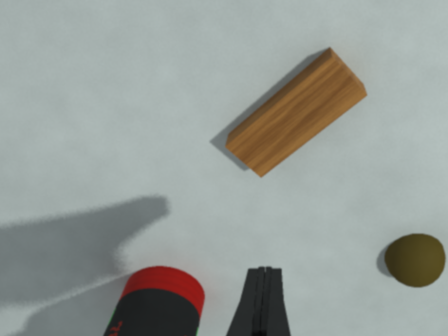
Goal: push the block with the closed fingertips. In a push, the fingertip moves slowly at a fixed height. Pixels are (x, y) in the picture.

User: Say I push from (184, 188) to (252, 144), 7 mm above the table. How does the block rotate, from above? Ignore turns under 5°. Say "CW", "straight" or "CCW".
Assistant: straight
